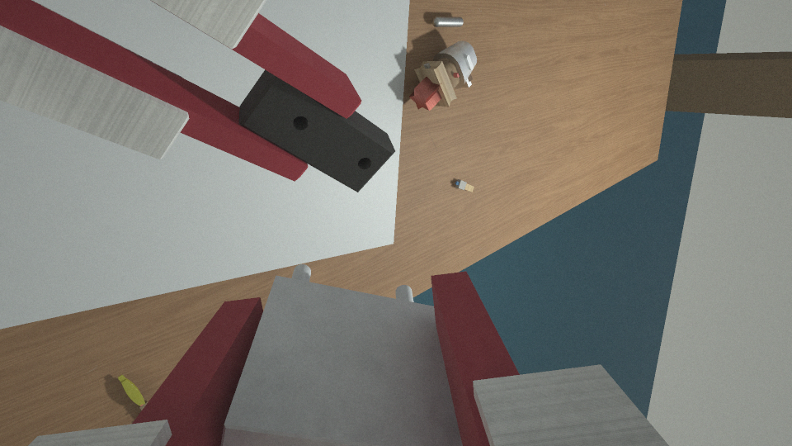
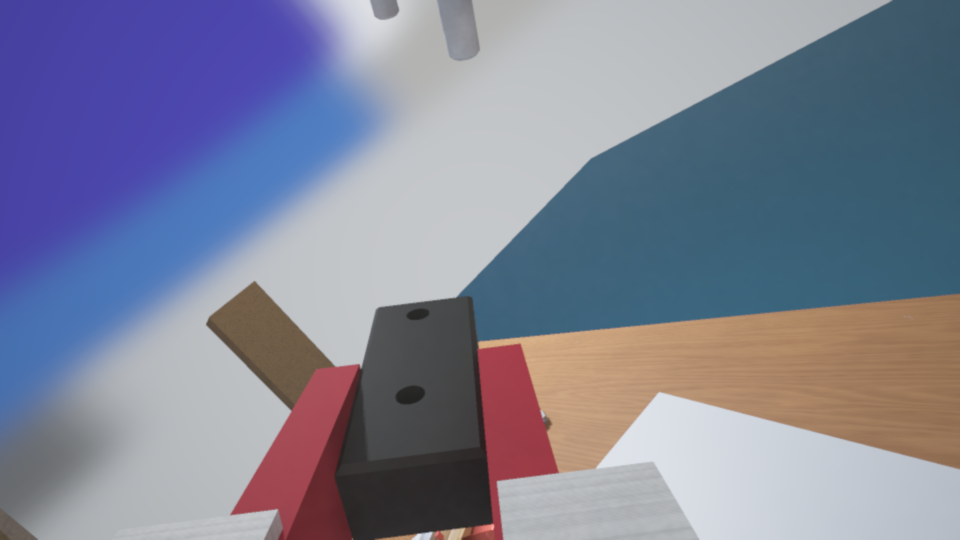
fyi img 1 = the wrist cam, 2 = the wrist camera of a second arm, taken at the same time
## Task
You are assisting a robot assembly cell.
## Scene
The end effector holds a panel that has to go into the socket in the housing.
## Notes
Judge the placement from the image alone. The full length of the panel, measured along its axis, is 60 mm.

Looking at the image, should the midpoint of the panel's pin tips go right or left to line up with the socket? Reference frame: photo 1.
right
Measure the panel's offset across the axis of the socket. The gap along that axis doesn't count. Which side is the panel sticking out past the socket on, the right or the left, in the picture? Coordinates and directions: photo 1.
left
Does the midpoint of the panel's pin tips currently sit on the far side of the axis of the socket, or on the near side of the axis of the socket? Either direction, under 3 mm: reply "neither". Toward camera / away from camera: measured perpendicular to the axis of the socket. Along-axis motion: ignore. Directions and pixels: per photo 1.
far side
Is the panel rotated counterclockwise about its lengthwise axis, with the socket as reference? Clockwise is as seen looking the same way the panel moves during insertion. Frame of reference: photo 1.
yes
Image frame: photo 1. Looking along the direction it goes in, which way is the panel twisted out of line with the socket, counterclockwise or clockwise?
It's twisted 25° counterclockwise out of line.
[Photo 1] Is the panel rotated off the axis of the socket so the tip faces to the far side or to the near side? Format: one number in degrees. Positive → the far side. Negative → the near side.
17
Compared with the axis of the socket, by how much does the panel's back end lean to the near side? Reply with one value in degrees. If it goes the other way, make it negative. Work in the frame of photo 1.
17
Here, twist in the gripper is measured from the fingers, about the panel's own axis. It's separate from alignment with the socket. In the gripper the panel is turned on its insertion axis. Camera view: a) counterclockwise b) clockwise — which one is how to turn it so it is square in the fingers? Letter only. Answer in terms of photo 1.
a
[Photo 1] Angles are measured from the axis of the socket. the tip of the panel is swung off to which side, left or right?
right
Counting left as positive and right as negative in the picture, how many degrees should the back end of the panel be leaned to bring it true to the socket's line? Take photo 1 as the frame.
-8°
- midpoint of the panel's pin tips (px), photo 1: (354, 280)
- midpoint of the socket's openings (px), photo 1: (334, 144)
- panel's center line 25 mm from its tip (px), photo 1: (351, 335)
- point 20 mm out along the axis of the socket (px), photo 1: (342, 173)
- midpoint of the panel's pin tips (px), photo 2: (421, 33)
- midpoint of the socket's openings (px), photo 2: (414, 349)
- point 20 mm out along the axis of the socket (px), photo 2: (398, 263)
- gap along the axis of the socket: 60.2 mm
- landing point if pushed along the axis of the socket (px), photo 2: (463, 330)
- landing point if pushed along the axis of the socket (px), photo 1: (328, 170)
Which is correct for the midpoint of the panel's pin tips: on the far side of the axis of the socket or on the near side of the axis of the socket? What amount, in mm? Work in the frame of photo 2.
4.3 mm to the far side
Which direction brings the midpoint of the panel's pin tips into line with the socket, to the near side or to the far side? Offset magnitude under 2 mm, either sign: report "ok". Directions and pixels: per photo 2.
near side
